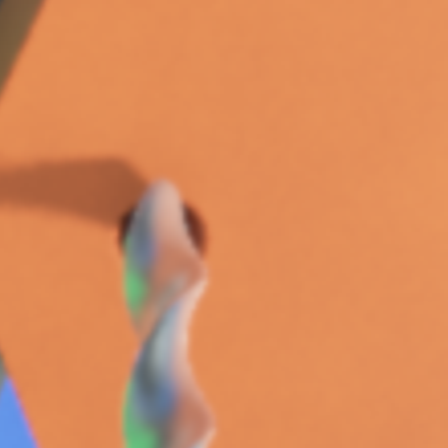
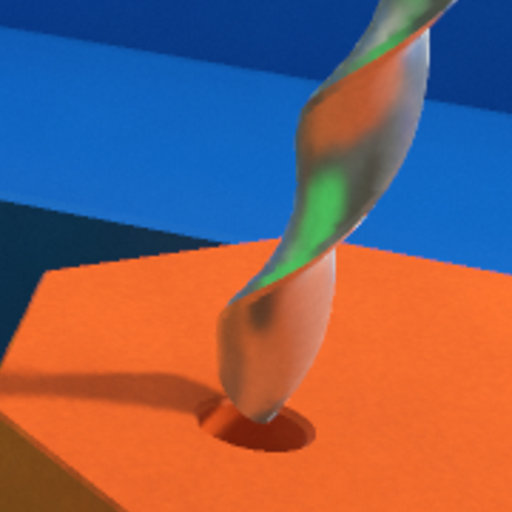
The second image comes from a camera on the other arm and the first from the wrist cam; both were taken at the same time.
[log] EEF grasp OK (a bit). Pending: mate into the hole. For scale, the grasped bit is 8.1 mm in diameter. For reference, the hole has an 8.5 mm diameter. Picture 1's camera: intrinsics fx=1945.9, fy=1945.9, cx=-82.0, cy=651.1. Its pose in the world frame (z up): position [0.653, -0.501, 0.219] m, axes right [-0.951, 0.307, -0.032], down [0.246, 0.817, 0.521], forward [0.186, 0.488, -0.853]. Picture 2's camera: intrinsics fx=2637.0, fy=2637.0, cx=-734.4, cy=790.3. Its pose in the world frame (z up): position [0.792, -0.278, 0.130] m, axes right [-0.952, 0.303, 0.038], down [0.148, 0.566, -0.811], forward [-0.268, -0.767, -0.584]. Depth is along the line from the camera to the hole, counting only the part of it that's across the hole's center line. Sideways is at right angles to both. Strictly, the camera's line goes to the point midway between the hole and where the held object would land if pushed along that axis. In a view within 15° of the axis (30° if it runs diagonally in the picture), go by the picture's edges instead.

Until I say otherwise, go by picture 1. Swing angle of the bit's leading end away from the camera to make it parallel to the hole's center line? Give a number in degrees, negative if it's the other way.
17

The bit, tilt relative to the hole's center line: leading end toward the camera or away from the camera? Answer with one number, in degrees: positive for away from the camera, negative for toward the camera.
-17

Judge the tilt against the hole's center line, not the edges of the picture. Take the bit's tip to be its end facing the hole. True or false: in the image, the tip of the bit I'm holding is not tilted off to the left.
True

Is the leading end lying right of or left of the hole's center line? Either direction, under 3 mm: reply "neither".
neither

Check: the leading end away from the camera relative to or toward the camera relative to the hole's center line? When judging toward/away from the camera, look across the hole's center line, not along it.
Toward

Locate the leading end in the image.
(163, 211)

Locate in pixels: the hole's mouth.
(160, 241)

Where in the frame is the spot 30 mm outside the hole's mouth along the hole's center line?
(186, 361)

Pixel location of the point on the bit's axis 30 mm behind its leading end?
(168, 424)

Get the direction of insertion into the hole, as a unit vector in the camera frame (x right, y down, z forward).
[0.03, -0.52, 0.85]

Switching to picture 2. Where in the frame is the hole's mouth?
(254, 423)

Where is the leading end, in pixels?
(245, 387)

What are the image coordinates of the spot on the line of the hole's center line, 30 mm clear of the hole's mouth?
(359, 58)

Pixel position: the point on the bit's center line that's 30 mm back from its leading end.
(371, 90)

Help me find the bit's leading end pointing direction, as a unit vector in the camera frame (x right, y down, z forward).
[0.00, 0.58, 0.81]

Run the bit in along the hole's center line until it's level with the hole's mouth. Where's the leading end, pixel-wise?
(240, 403)

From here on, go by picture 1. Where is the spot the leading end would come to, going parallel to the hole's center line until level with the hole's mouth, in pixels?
(162, 207)

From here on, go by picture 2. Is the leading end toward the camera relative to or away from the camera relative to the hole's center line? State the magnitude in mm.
Away, 3.2 mm

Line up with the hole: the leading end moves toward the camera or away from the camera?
Toward
